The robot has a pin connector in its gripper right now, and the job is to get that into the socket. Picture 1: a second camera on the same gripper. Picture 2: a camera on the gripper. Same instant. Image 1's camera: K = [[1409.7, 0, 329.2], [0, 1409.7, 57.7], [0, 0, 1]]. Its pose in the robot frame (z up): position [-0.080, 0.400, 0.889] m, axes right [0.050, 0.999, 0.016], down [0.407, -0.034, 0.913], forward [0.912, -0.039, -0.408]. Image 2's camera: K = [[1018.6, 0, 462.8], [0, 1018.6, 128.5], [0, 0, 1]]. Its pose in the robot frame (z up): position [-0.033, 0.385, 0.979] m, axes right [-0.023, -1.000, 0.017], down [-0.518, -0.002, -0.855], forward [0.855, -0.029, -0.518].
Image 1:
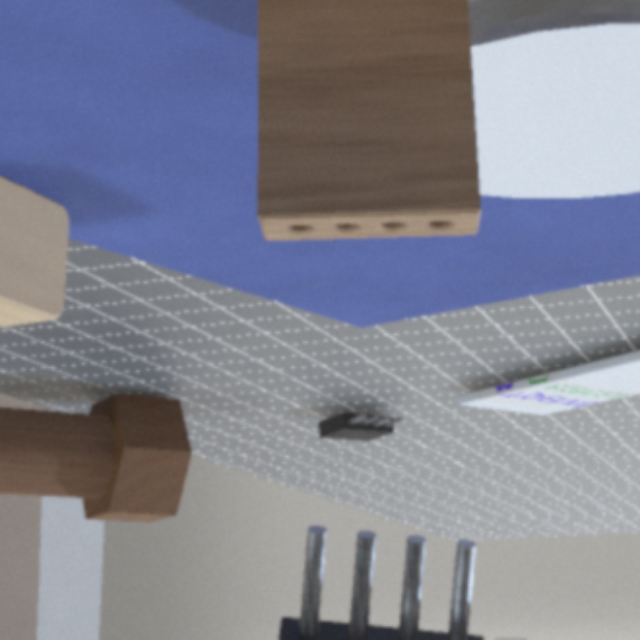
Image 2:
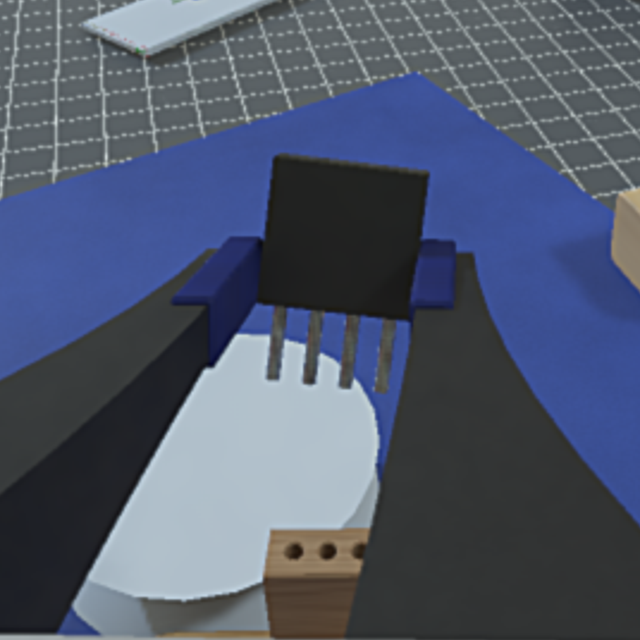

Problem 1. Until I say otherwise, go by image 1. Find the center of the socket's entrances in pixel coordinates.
[370, 227]
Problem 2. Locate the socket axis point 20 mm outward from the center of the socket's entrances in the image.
[375, 413]
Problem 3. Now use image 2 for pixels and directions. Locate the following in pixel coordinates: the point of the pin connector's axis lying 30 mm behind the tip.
[352, 172]
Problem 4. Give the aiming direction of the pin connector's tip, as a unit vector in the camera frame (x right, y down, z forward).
[-0.12, 0.99, 0.04]
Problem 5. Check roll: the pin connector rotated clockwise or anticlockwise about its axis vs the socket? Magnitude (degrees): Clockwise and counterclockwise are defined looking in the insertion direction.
clockwise, 1.9°
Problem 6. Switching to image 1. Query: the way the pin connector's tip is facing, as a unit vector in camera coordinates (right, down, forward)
[0.08, -0.99, -0.08]
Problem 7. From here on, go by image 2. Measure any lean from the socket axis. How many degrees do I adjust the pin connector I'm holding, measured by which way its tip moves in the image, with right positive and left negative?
10.6°
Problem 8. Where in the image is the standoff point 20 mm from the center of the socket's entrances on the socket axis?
[338, 461]
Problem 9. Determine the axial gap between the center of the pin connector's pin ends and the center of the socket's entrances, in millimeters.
32 mm
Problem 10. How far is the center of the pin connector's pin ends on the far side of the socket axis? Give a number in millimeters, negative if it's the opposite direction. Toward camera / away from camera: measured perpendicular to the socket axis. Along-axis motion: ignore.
3
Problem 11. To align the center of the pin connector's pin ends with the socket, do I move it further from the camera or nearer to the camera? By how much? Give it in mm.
nearer, 3 mm
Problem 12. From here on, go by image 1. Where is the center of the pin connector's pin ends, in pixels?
[391, 536]
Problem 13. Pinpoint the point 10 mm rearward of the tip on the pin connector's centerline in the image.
[383, 630]
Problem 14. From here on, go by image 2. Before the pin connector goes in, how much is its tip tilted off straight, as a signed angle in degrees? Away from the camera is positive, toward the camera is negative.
-27.5°
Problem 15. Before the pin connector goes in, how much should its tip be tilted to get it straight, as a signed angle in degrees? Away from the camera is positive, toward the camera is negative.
+27.5°
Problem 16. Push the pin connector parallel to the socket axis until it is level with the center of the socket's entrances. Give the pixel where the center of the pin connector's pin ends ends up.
[337, 532]
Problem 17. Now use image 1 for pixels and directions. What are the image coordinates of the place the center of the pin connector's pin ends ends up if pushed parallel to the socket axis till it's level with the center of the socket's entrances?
[382, 235]
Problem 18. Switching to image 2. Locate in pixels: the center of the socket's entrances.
[344, 550]
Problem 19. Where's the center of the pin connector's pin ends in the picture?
[326, 385]
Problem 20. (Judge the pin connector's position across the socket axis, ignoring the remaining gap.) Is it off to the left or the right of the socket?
left
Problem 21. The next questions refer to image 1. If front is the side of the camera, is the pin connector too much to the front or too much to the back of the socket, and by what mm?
Too much to the back, 3 mm.
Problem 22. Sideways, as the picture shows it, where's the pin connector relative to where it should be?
Too far right
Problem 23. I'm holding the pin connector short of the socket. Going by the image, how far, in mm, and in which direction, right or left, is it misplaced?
1 mm, right
